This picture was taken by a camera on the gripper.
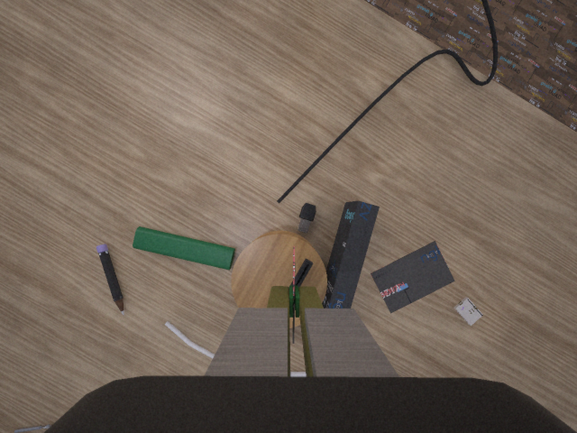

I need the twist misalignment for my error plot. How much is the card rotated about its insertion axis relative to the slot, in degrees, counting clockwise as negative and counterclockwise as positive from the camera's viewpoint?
29°
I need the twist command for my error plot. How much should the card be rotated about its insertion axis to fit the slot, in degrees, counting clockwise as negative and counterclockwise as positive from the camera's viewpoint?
-29°
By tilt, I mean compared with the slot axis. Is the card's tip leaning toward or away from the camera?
It's leaning away from the camera.
